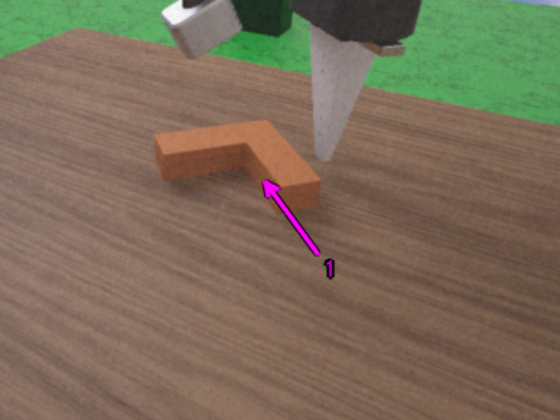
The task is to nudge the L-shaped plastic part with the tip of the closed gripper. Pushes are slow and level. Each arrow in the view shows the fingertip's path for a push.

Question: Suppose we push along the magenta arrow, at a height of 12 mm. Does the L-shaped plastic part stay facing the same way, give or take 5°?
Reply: Yes
